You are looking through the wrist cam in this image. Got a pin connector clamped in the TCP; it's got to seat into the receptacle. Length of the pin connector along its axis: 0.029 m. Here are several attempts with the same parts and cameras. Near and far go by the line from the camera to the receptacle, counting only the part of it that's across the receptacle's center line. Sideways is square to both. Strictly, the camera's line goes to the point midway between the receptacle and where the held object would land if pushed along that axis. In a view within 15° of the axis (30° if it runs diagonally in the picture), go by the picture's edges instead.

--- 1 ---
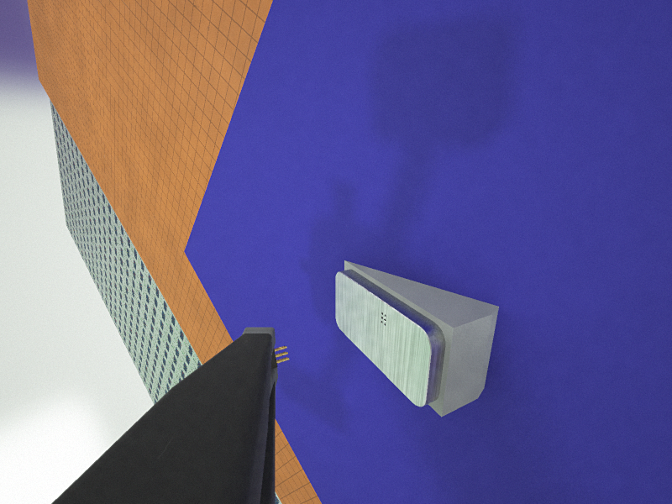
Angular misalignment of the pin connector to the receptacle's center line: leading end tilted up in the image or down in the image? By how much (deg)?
0°

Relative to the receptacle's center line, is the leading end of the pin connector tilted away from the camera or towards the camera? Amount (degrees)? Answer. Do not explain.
0°

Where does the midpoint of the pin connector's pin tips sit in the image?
(286, 352)

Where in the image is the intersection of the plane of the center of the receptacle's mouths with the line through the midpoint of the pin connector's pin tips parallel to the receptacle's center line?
(386, 322)

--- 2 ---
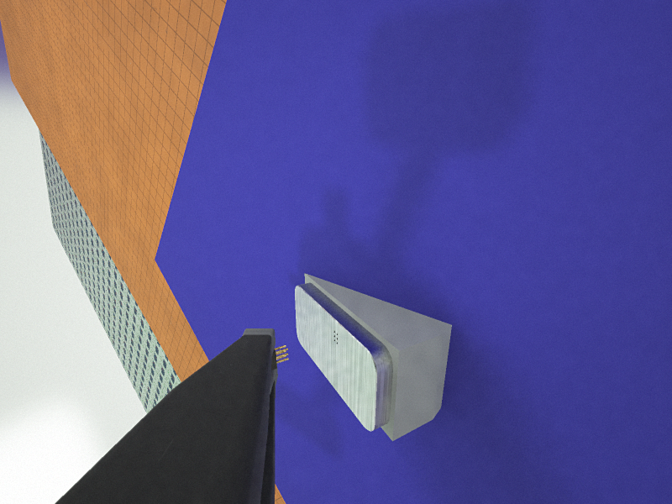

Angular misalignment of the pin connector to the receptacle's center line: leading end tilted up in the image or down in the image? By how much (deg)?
0°

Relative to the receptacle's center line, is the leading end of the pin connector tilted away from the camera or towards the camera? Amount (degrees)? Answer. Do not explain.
0°

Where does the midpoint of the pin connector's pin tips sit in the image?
(286, 352)

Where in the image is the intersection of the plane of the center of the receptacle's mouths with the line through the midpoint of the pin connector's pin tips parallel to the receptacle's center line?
(341, 335)

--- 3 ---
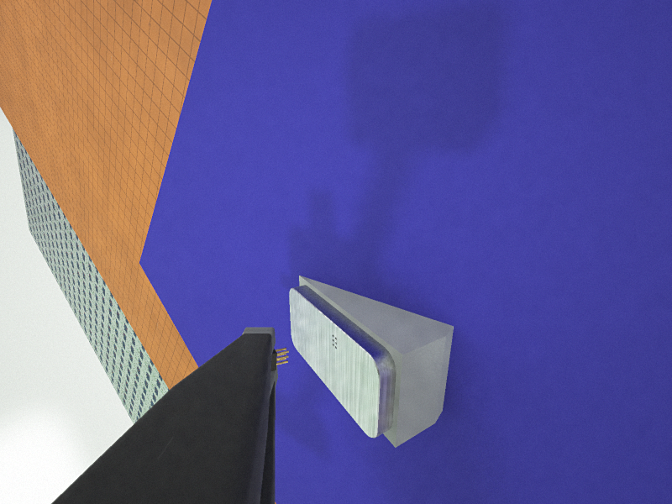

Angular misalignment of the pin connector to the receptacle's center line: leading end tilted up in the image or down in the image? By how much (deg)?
6° down

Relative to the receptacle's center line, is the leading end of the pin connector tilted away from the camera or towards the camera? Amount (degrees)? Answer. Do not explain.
3° away

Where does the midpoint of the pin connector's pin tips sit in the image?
(286, 354)

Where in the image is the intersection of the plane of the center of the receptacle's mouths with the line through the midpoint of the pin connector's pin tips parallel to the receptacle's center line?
(334, 338)

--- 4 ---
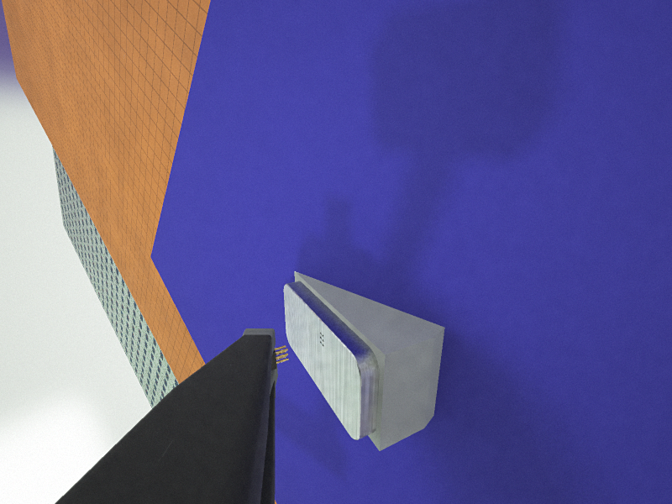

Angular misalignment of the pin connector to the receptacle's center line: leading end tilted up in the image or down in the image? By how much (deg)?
0°

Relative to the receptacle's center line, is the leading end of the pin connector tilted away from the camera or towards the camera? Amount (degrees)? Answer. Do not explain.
0°

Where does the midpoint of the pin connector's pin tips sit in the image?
(286, 352)

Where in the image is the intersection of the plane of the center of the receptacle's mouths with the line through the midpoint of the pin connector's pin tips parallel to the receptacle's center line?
(323, 341)

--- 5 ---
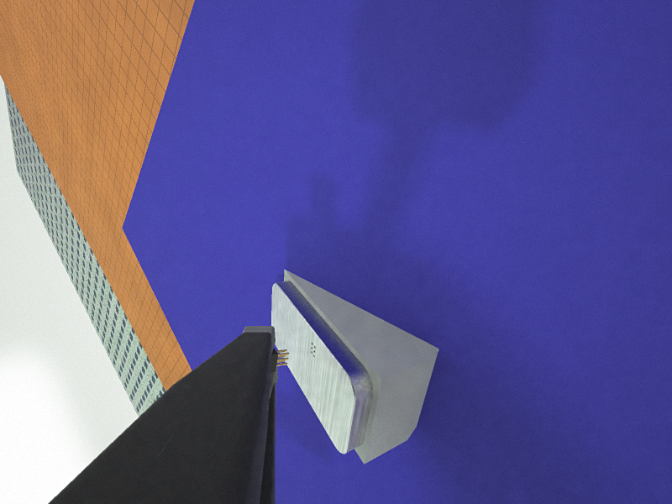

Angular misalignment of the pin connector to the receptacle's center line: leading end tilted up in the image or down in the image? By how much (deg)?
7° down

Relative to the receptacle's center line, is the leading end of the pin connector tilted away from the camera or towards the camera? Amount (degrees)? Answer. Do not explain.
6° away

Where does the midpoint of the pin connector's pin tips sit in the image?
(286, 356)

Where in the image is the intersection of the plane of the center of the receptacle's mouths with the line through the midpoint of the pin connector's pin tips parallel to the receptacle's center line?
(311, 349)

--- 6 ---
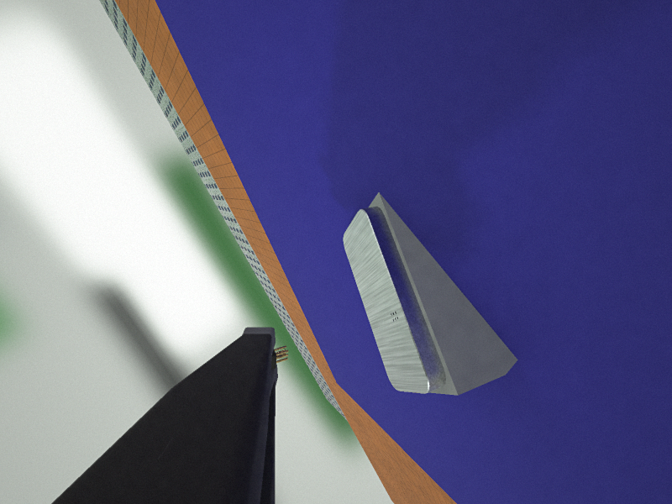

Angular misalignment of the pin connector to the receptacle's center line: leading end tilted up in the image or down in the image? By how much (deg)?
1° down

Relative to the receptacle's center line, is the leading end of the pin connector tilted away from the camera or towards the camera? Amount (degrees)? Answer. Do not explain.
8° away

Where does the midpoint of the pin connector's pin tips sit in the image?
(286, 352)

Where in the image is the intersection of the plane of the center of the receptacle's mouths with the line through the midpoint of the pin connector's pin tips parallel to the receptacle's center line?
(385, 321)

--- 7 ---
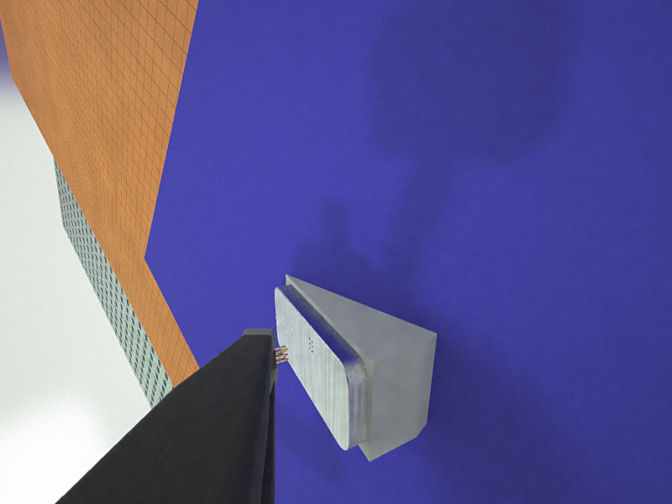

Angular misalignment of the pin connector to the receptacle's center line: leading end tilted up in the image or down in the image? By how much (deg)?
0°

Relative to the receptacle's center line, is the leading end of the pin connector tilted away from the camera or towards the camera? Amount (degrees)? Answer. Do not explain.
0°

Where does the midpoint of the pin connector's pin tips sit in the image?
(286, 352)

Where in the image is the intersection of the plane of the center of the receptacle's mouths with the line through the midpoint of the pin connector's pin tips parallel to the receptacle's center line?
(311, 345)
